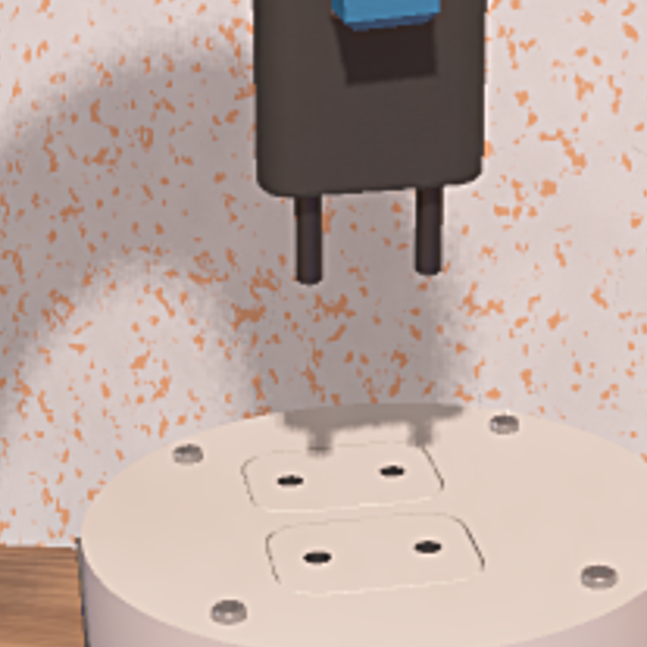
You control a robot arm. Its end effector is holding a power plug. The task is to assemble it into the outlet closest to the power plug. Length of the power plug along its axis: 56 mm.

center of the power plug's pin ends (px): (368,277)
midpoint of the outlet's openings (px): (372,552)
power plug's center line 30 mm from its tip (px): (368,89)
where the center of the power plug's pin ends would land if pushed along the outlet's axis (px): (376,573)
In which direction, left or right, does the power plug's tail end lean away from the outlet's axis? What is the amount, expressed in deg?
right, 1°
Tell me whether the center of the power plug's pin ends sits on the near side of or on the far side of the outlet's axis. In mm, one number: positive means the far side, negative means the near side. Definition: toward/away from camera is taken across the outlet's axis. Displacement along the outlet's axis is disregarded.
-8
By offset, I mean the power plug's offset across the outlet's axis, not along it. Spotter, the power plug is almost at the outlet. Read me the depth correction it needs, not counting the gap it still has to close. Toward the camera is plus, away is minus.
-8 mm
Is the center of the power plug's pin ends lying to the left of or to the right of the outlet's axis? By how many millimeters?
right, 1 mm
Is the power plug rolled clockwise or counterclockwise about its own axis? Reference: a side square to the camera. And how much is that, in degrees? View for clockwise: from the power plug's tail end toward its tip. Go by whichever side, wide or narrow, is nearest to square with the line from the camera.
counterclockwise, 11°
